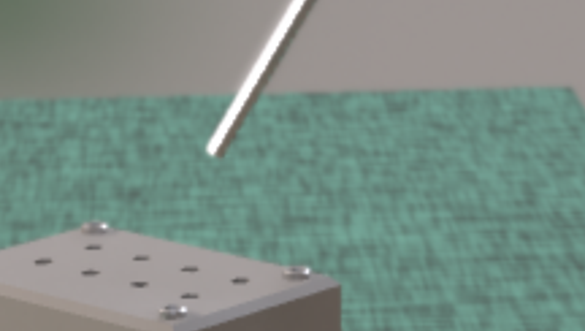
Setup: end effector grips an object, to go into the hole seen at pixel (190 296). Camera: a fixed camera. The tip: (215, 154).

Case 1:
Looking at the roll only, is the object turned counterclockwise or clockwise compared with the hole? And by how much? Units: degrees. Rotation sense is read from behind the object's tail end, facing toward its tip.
Unclear from this view: probably between 9° counterclockwise and 77° counterclockwise. A closer look or another angle would help.
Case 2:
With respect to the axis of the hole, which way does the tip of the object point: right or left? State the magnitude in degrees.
32° left
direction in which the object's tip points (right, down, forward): [-0.52, 0.80, 0.32]
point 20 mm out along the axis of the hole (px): (186, 179)
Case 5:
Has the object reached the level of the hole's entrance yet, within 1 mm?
no
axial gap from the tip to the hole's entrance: 0.0228 m
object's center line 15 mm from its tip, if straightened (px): (212, 64)
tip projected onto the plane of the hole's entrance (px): (219, 286)
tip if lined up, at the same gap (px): (186, 162)
